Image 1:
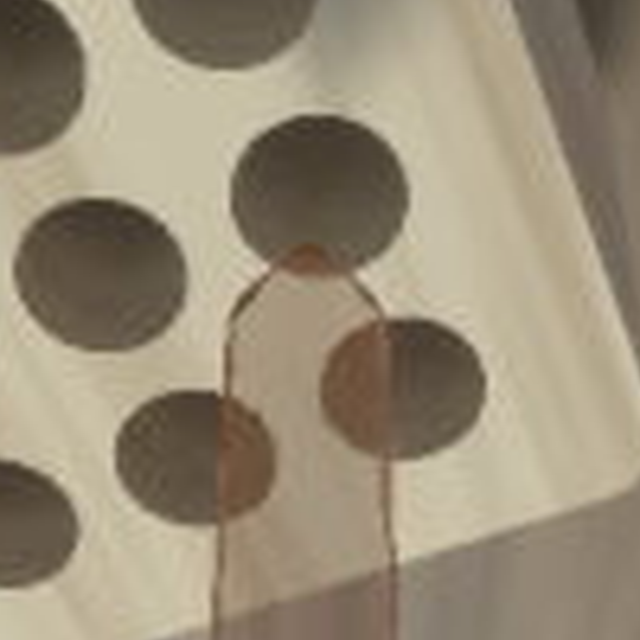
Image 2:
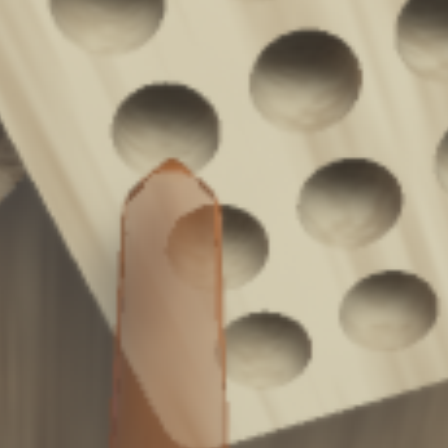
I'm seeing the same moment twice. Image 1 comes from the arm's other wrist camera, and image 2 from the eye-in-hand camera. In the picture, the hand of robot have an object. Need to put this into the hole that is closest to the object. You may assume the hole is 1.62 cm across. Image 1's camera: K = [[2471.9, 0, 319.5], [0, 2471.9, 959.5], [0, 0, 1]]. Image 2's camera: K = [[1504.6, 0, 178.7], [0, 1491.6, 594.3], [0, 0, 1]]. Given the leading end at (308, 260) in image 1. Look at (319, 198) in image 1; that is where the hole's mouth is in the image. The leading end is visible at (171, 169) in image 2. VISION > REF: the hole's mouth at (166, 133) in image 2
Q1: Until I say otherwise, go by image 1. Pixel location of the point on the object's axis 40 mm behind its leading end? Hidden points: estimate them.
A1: (305, 538)
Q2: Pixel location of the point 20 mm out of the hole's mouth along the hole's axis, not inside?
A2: (318, 319)
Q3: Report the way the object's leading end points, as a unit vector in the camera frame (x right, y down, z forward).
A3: [0.00, -0.72, 0.69]
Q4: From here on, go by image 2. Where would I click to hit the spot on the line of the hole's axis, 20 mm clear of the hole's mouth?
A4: (164, 206)
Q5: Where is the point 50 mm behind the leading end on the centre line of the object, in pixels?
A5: (169, 386)
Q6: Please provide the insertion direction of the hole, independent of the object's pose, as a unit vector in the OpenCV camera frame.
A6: [0.00, -0.72, 0.69]
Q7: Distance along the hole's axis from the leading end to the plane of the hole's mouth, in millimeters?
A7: 10.4 mm
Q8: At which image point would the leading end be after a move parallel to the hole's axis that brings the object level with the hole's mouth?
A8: (172, 132)
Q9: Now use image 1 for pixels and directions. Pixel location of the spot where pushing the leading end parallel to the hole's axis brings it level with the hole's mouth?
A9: (308, 199)
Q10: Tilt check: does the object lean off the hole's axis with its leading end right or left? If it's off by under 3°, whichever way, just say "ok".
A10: ok
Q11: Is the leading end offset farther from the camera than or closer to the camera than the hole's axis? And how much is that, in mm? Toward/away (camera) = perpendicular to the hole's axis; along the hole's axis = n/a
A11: farther, 0.1 mm
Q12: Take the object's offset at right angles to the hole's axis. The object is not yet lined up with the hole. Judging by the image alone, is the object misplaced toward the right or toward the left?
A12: Toward the left
